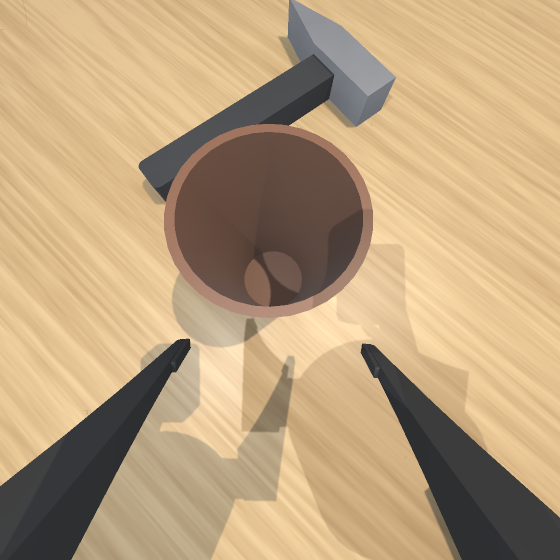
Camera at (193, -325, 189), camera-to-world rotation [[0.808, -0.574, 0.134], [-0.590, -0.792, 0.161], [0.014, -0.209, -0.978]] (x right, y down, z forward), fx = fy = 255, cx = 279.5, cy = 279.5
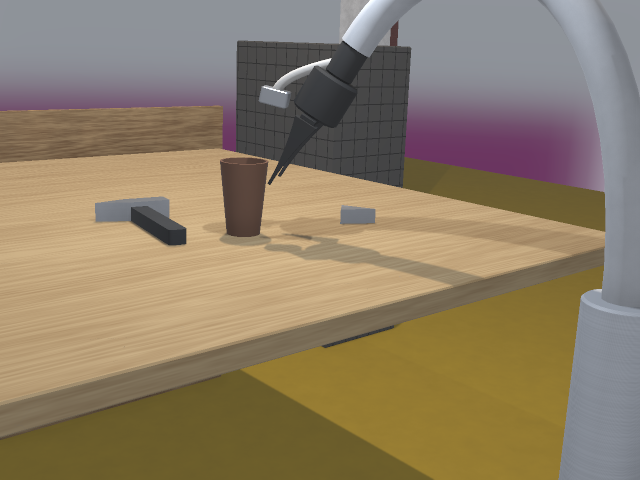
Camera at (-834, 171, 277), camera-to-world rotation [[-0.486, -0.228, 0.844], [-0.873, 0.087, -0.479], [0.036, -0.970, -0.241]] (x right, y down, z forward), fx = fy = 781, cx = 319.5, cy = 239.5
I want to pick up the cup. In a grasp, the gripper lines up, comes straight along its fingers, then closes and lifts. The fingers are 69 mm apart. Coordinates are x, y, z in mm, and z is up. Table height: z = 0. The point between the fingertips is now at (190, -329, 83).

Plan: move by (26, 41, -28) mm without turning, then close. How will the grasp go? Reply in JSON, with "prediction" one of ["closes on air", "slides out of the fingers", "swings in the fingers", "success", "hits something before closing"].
{"prediction": "success"}
